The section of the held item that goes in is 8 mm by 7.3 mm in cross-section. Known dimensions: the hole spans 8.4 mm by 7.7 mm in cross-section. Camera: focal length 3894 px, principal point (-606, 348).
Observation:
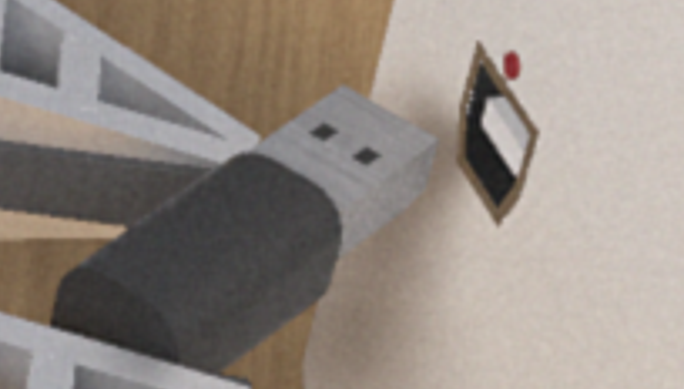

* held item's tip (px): (381, 151)
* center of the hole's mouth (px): (493, 140)
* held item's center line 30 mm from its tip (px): (118, 341)
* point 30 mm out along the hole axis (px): (86, 183)
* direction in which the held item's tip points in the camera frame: [0.71, -0.44, 0.54]
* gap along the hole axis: 8 mm
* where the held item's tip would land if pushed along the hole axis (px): (492, 139)
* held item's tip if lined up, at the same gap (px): (381, 152)
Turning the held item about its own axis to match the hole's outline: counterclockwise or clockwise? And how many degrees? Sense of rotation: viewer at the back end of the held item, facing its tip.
0.0°
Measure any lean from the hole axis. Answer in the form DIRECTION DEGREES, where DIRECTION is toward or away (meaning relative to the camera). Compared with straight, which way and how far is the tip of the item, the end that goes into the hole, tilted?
away 26.5
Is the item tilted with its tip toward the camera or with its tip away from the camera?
It's tilted 26.5° with its tip away from the camera.
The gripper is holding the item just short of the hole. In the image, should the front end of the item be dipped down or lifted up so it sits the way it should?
down
